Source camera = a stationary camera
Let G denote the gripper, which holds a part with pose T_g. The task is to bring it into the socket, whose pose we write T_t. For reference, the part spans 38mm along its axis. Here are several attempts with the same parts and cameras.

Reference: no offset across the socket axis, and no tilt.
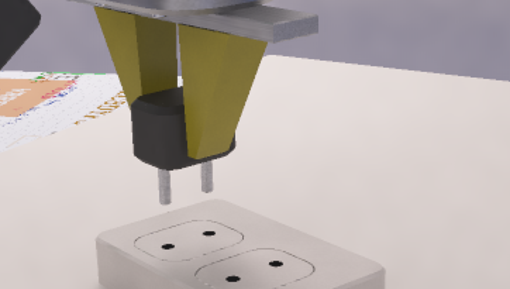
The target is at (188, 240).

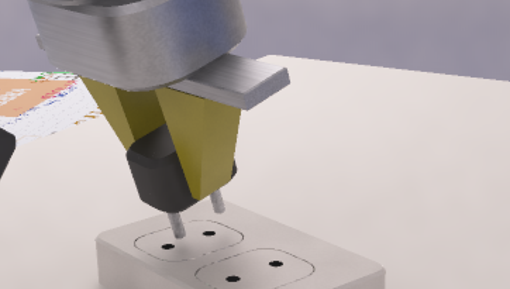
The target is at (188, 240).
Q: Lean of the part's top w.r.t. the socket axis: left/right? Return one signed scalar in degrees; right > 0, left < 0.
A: -13
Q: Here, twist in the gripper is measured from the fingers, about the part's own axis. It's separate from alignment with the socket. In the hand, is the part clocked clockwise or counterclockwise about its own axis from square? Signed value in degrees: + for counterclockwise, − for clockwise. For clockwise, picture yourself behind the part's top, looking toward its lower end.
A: -3
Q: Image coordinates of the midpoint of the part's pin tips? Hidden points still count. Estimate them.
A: (200, 223)
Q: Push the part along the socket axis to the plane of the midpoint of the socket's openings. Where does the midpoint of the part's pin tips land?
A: (201, 236)

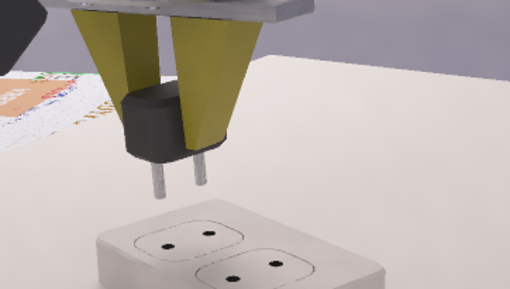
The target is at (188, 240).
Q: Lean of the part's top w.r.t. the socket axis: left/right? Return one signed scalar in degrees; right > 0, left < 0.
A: -3
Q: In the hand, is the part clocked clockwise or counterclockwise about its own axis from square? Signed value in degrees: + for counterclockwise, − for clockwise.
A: -6
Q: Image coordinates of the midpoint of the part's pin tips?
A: (181, 191)
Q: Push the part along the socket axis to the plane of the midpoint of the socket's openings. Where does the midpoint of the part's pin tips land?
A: (183, 237)

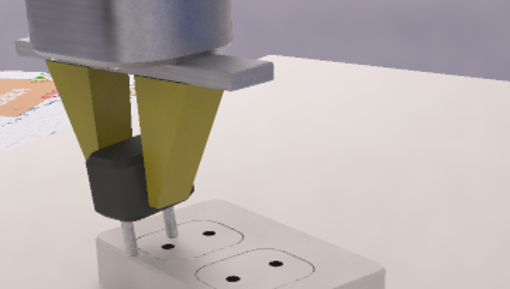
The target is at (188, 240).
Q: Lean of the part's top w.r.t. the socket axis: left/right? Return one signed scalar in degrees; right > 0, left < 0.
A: -7
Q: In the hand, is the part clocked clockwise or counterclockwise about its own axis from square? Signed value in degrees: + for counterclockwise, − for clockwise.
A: 0
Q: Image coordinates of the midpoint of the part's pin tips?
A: (153, 245)
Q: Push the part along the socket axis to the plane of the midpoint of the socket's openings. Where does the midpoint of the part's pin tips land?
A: (153, 248)

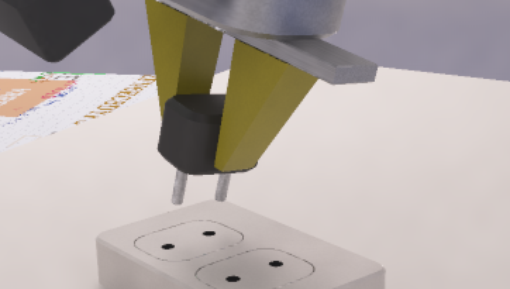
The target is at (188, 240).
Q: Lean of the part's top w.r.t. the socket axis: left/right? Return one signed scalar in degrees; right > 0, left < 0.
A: 12
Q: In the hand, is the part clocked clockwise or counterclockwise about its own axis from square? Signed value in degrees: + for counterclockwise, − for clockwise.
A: -6
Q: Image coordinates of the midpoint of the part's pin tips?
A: (198, 201)
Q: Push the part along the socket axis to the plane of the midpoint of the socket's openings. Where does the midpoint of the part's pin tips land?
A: (199, 234)

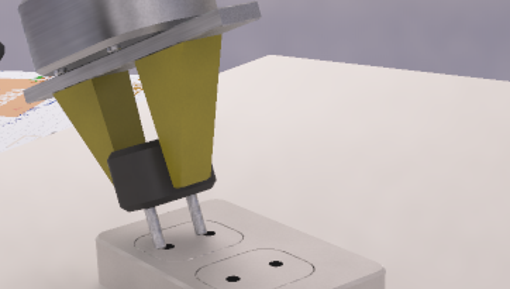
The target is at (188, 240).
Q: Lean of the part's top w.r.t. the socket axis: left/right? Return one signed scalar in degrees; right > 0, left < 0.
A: -13
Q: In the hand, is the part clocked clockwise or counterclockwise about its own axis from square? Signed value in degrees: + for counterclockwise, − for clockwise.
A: -6
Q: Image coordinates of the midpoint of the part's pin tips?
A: (181, 241)
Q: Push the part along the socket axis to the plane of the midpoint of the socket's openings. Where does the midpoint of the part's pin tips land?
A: (181, 243)

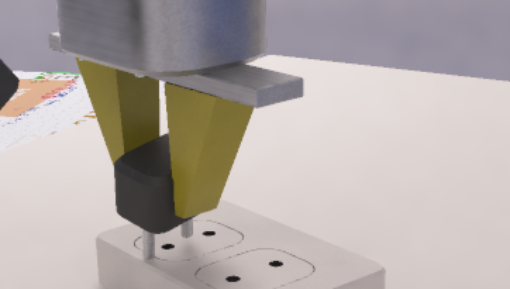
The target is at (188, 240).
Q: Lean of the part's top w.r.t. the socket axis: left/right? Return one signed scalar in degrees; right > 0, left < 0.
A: 2
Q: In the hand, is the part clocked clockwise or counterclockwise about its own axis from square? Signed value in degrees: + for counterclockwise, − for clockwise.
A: 8
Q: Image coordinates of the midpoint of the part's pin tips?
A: (168, 245)
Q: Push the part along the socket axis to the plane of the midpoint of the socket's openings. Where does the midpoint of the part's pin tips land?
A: (168, 250)
